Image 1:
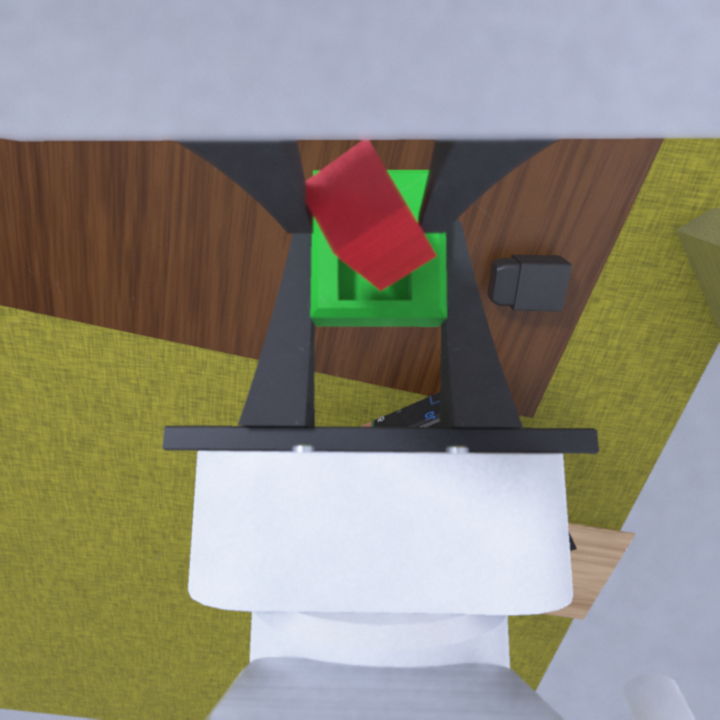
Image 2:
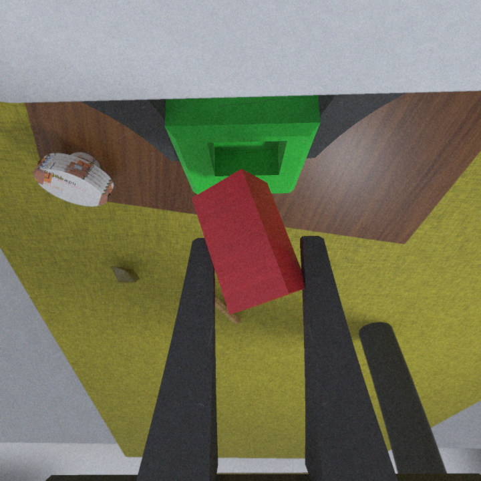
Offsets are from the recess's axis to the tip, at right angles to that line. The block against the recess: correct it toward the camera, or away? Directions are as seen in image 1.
toward the camera

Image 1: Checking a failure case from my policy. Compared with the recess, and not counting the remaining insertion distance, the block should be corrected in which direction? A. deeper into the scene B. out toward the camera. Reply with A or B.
B

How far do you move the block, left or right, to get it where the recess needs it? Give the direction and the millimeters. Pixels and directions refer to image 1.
4.1 mm left

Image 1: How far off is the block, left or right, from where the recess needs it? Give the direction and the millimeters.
4.1 mm right

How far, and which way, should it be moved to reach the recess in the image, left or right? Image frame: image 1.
4.1 mm left

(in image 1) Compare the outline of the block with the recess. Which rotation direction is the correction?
Clockwise

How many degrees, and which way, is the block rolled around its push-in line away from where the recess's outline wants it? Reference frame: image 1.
28° counterclockwise.

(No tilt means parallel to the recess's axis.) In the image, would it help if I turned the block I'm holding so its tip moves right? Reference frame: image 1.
No

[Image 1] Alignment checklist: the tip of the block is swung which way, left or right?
right

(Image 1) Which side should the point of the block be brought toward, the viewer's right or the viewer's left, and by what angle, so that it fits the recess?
The viewer's left, 18°

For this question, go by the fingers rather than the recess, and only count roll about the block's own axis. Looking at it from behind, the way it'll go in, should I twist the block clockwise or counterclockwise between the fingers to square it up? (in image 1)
clockwise

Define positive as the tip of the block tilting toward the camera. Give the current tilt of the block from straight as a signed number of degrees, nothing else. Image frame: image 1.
-3

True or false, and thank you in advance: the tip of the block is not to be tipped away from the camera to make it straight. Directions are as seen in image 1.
True

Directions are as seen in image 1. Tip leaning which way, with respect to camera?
Away from the camera.
